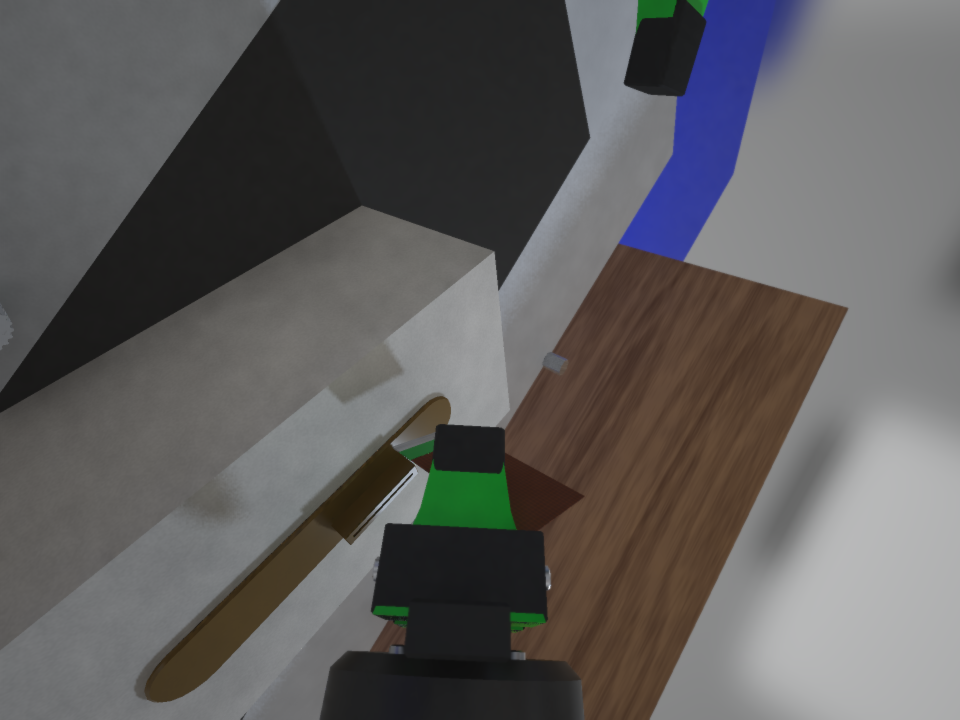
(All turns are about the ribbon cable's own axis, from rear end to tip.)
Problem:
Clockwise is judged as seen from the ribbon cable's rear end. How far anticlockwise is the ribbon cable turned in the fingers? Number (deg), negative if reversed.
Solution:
-30
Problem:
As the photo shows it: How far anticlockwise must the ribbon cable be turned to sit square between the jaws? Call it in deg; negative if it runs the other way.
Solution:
30
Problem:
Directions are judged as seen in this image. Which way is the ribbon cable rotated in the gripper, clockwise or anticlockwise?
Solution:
clockwise
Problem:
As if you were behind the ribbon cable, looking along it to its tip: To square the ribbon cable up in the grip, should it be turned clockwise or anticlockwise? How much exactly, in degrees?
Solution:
anticlockwise, 30°
